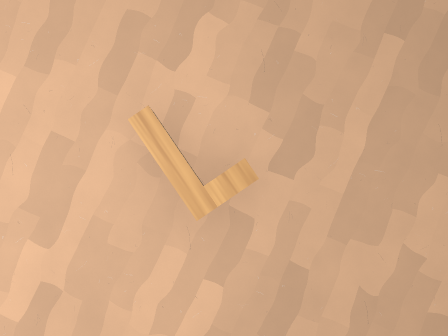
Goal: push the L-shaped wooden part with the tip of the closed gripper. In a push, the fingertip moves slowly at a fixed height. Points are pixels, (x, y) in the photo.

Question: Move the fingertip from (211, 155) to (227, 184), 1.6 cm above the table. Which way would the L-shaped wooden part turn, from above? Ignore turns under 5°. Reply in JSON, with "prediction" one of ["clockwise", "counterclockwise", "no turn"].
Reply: {"prediction": "clockwise"}
